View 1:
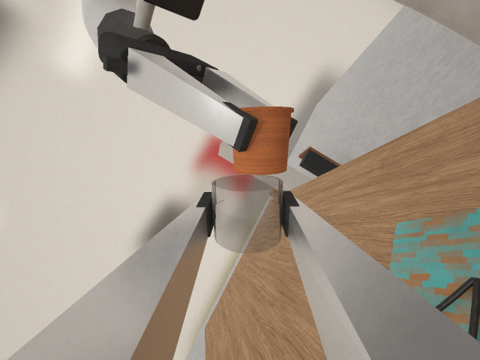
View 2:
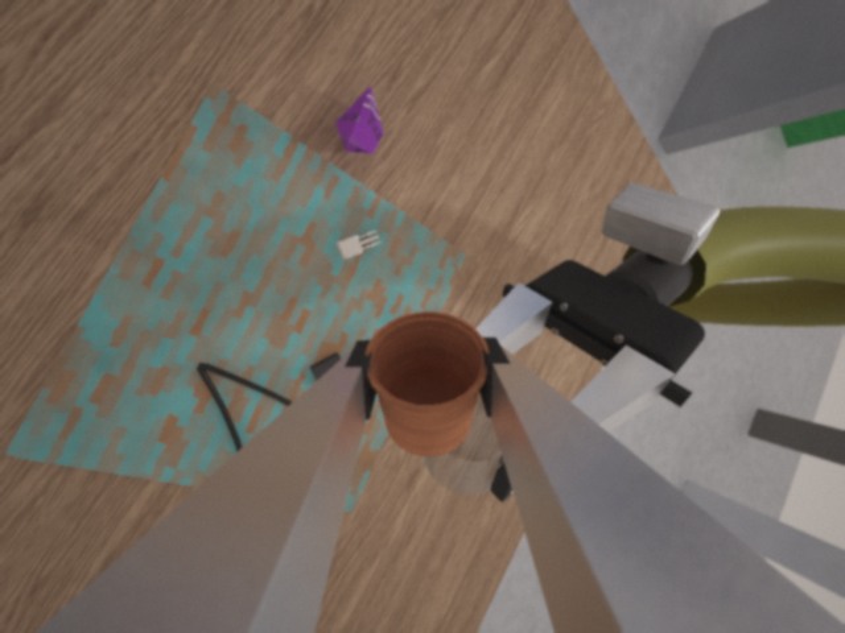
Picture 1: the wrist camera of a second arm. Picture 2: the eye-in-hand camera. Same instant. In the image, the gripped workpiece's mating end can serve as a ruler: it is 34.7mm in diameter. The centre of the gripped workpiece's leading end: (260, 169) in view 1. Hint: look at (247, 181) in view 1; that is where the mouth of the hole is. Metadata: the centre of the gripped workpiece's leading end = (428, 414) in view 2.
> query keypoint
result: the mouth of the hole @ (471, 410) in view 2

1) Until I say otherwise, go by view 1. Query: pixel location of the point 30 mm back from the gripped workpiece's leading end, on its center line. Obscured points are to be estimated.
(260, 122)
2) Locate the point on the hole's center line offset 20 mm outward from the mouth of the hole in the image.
(246, 147)
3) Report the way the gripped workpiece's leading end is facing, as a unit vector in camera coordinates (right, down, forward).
[0.02, 0.97, 0.24]
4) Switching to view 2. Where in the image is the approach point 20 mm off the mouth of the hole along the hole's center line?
(475, 382)
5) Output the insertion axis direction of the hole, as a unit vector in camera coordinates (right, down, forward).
[0.02, 0.71, 0.70]
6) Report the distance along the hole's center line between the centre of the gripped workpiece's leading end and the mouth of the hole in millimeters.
4 mm
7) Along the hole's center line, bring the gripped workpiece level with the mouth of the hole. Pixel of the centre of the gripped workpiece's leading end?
(428, 419)
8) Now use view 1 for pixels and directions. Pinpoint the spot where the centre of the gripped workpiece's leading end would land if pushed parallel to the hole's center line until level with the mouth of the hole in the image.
(260, 175)
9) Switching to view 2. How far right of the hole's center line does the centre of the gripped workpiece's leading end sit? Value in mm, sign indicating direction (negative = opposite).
-17
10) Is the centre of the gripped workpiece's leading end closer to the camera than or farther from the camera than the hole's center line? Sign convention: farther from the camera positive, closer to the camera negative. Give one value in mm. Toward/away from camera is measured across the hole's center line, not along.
-6
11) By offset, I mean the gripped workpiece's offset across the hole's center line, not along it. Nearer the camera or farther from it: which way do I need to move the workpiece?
Farther from it.
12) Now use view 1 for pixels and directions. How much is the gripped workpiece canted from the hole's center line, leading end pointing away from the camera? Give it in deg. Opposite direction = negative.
0
